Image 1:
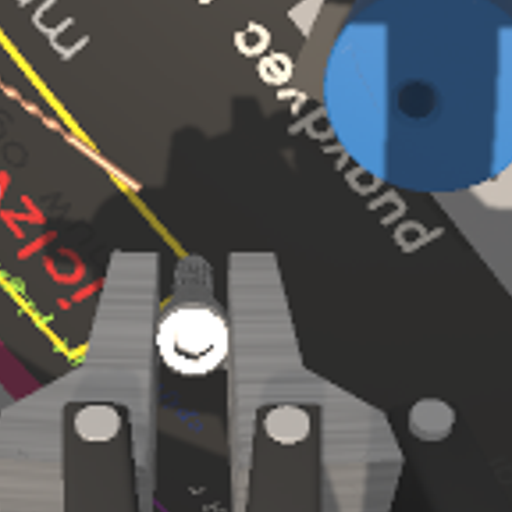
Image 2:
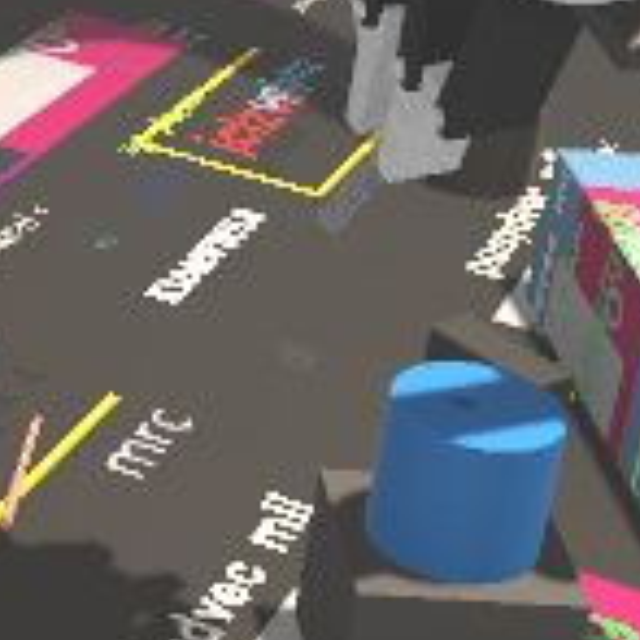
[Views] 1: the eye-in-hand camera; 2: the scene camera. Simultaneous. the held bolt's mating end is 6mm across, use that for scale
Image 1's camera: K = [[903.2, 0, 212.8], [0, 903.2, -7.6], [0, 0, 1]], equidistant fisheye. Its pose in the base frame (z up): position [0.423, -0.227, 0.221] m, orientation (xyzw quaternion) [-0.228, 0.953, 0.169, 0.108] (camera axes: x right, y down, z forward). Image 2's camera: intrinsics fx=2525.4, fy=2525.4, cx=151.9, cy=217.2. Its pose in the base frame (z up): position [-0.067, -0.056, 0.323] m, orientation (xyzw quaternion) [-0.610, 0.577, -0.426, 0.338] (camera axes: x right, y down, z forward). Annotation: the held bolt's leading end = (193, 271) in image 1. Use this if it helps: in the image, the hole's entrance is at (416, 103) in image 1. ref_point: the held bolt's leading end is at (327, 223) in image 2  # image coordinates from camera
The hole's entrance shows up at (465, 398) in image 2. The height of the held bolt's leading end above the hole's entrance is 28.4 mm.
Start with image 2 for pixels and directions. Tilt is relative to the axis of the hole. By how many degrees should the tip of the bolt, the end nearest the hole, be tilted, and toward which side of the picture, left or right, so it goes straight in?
28° to the right

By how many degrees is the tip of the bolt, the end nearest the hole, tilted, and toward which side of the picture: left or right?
28° to the left

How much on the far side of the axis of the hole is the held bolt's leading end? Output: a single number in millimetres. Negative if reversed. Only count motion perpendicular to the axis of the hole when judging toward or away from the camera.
13

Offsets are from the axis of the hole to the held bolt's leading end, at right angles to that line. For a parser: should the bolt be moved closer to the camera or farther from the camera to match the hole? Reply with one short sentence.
It should be moved closer to the camera.
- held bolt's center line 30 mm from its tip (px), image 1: (193, 319)
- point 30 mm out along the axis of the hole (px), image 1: (399, 184)
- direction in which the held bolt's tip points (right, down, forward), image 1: [-0.02, 0.10, 1.00]
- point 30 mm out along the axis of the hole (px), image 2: (491, 272)
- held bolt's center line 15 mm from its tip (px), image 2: (370, 172)
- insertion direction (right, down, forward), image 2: [-0.13, 0.90, 0.41]
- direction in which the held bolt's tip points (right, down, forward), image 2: [-0.57, 0.71, 0.42]
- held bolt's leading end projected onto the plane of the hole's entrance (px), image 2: (307, 340)
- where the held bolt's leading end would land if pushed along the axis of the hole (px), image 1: (239, 190)
